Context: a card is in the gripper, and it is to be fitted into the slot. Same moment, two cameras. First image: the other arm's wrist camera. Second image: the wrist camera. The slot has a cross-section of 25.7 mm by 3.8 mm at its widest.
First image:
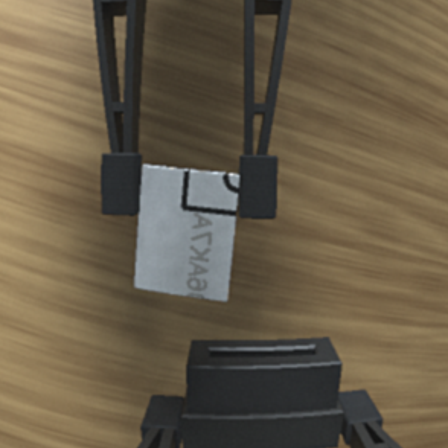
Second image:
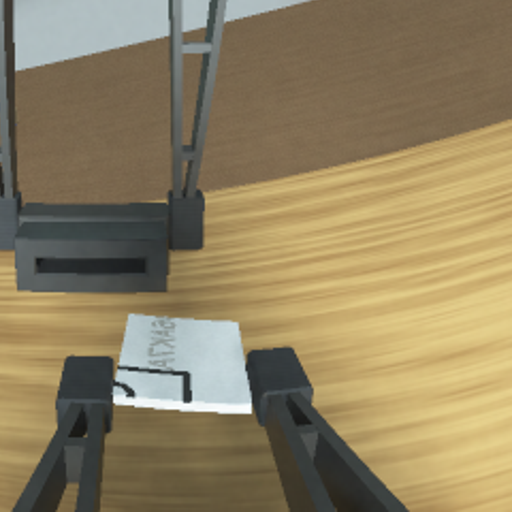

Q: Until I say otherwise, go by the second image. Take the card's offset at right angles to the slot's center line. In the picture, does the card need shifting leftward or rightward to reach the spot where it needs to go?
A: It needs shifting leftward.
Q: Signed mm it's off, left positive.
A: -20 mm
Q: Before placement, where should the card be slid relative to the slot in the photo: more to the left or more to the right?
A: It should be slid more to the left.
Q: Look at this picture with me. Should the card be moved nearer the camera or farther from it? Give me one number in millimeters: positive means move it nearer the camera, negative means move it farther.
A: +10 mm
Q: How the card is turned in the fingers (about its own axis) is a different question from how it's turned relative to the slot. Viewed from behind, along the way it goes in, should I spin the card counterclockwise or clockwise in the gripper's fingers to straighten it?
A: counterclockwise
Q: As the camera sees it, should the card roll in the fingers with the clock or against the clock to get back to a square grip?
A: against the clock
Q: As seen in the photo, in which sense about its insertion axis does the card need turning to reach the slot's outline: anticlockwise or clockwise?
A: anticlockwise
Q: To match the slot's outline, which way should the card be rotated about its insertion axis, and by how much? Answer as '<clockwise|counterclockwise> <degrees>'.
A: counterclockwise 6
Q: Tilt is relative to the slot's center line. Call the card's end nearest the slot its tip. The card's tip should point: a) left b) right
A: a
